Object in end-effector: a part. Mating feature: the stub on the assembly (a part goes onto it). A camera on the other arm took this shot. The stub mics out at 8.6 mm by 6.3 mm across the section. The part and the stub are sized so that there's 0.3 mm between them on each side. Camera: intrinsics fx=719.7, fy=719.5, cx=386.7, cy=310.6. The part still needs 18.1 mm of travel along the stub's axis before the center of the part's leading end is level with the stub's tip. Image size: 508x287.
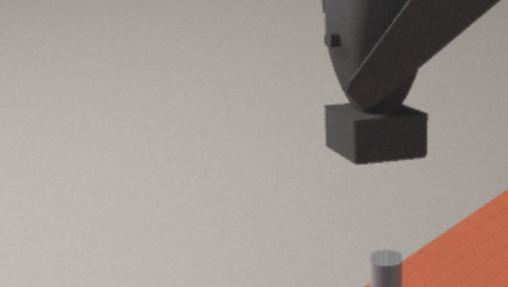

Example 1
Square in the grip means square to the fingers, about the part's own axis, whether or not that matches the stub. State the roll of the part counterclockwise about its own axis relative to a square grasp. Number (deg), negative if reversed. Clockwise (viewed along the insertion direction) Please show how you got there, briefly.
Across its leading end, its midline runs from (339,155) to (409,148)
Square in the fingers, that would run from (336,152) to (413,152)
So it's rolled about 24° counterclockwise
Answer: 24
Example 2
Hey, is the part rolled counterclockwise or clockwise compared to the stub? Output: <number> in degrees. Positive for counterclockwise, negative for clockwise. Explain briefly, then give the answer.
Across its leading end, its midline runs from (339,155) to (409,148)
Matched to the stub, that would run from (336,152) to (413,152)
So it's rolled about 24° counterclockwise
Answer: 24
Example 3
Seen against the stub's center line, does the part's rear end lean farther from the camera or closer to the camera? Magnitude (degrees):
0°
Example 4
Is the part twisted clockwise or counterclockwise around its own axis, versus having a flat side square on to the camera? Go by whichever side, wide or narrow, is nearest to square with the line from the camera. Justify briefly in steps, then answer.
Across its leading end, its midline runs from (339,155) to (409,148)
Square to the camera, that would run from (336,152) to (413,151)
So it's rolled about 23° counterclockwise
Answer: Counterclockwise
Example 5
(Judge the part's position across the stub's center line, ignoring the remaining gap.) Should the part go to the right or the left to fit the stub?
It should go to the right.
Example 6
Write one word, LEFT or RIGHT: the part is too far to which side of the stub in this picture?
LEFT
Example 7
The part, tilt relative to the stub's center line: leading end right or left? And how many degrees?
0°
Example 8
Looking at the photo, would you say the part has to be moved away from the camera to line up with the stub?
No
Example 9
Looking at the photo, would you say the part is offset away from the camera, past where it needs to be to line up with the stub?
Yes
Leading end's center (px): (375,152)
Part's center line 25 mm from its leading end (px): (374,14)
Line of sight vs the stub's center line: 69°
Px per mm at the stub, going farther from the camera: 1.9
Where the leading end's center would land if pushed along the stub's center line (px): (375,239)
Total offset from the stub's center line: 10.9 mm
